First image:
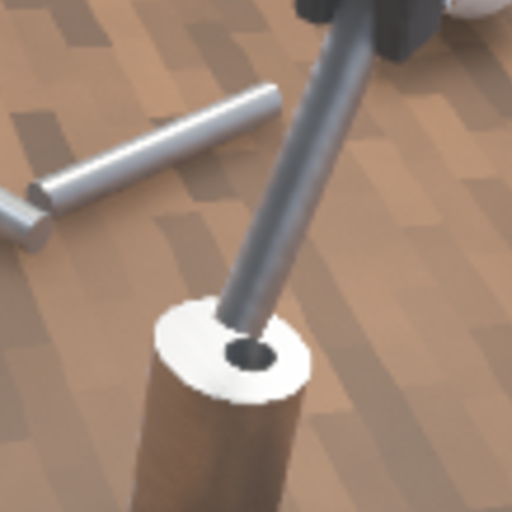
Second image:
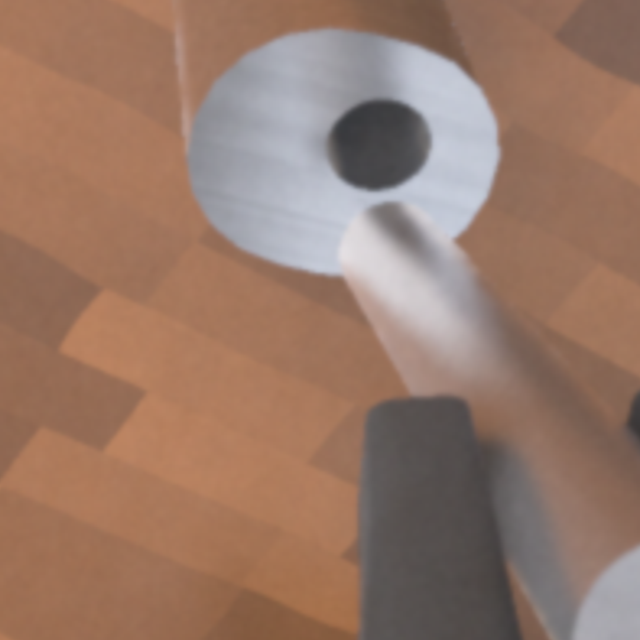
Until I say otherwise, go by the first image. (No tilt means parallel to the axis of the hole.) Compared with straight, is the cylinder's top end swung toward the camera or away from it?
The top end is swung away from the camera.
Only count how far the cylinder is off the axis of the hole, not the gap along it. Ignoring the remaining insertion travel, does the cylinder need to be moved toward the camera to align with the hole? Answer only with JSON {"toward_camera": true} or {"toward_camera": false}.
{"toward_camera": false}
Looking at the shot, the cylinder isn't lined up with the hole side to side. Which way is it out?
Left
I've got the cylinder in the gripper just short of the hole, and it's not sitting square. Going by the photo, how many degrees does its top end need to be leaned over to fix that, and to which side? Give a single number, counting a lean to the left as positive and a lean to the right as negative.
11.5°
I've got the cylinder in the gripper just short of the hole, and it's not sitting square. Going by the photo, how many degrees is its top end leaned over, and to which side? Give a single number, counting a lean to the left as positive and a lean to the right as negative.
-11.5°
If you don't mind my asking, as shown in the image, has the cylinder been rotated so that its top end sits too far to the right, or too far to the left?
Its top end sits 11.5° too far to the right.
